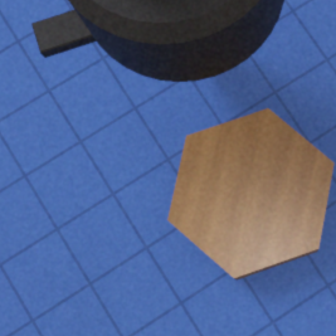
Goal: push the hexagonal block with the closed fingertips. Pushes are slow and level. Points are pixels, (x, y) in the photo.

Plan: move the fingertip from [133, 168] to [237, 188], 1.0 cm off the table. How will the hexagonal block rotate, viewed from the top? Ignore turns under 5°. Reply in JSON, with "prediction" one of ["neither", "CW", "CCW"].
{"prediction": "neither"}
